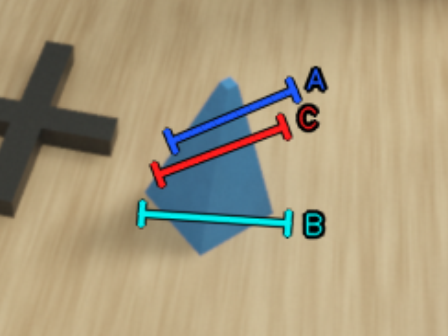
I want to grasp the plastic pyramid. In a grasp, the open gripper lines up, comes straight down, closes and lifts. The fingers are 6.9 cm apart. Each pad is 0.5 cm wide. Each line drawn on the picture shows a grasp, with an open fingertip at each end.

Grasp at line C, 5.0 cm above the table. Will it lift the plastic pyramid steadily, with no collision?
Yes
